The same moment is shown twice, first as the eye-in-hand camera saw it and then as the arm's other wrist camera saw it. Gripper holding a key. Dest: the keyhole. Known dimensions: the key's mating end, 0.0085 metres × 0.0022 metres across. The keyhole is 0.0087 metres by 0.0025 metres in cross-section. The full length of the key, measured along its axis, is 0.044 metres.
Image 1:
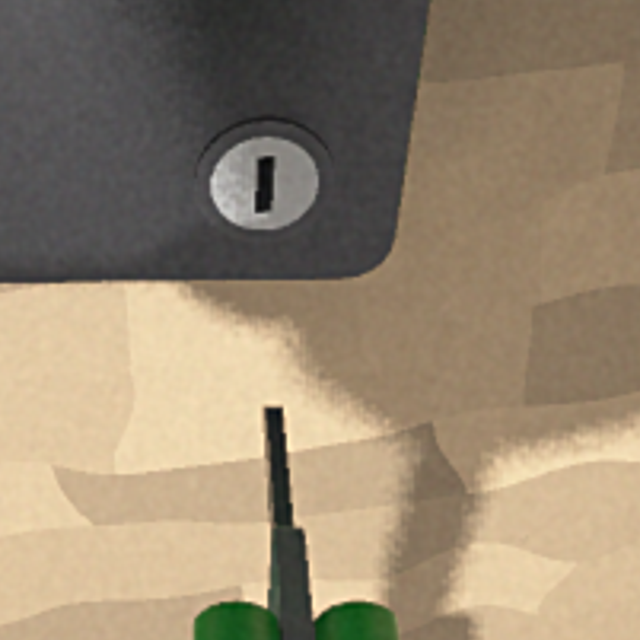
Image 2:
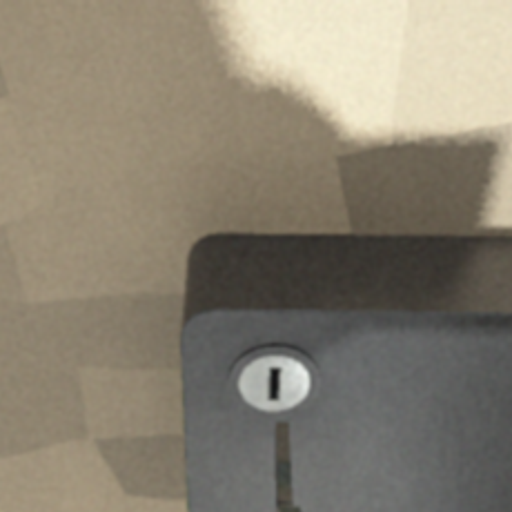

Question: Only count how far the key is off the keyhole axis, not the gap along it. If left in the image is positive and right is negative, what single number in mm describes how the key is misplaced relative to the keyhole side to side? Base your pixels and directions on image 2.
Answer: -1.2 mm

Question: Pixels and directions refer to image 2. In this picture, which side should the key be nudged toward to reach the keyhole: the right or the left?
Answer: It should be nudged toward the left.

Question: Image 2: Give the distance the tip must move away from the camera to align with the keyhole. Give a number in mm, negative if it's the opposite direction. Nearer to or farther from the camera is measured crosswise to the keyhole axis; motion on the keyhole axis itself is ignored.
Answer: 14.4

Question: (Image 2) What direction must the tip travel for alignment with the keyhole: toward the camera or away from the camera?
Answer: Away

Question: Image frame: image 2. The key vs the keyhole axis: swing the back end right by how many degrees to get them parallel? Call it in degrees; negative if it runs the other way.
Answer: 0.0

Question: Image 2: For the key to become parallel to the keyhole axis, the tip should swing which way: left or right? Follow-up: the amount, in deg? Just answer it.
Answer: 0.0°
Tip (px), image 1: (271, 413)
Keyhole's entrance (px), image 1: (264, 185)
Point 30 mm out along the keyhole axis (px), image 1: (278, 330)
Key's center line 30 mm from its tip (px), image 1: (286, 600)
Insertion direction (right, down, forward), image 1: [-0.02, -0.76, 0.65]
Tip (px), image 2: (281, 427)
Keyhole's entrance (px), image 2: (274, 384)
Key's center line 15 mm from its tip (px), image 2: (284, 489)
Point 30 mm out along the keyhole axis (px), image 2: (277, 488)
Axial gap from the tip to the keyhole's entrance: 29.2 mm
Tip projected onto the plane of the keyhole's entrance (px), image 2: (278, 326)
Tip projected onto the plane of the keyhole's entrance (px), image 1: (260, 271)
